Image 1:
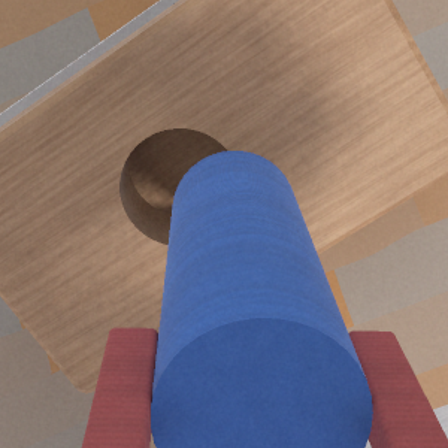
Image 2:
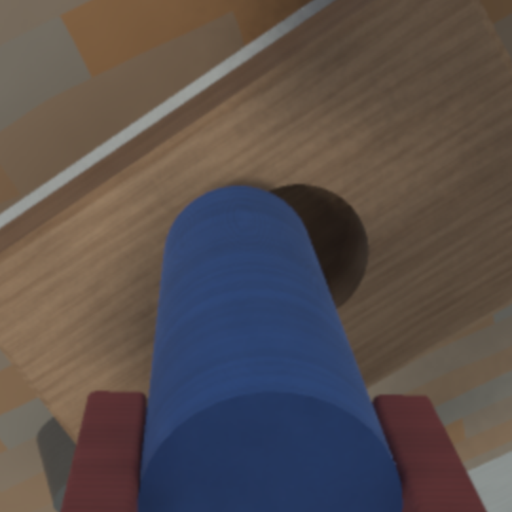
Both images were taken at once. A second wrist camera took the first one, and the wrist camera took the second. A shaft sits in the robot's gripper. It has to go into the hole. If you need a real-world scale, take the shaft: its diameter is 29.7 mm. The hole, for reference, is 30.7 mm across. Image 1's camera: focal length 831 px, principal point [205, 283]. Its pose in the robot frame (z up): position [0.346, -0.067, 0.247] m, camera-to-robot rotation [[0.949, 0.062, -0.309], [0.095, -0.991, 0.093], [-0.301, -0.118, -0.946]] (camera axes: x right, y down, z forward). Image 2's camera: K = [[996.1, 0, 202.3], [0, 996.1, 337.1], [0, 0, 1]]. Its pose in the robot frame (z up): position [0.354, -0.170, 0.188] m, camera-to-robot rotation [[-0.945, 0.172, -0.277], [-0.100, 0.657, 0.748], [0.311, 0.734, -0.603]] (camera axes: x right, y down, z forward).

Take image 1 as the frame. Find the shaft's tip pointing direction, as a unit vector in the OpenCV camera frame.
[-0.01, -0.37, 0.93]
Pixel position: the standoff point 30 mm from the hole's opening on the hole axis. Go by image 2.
[311, 302]
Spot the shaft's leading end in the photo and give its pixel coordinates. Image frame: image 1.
[234, 211]
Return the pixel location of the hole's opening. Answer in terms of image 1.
[180, 189]
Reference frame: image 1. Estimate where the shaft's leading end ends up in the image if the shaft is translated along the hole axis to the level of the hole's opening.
[232, 199]
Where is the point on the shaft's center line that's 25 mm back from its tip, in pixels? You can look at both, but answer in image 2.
[242, 299]
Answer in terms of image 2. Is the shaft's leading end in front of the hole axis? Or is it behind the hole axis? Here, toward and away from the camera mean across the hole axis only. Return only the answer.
in front
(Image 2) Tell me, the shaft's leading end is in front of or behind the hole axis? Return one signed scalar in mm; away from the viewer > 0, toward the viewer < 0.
-5.6
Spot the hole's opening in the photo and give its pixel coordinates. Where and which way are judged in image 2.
[296, 255]
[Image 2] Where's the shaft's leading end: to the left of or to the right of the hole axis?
left
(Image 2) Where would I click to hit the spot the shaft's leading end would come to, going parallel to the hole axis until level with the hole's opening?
[235, 243]
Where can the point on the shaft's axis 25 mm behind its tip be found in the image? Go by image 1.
[238, 245]
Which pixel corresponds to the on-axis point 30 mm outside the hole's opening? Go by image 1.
[177, 225]
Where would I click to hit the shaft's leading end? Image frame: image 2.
[237, 258]
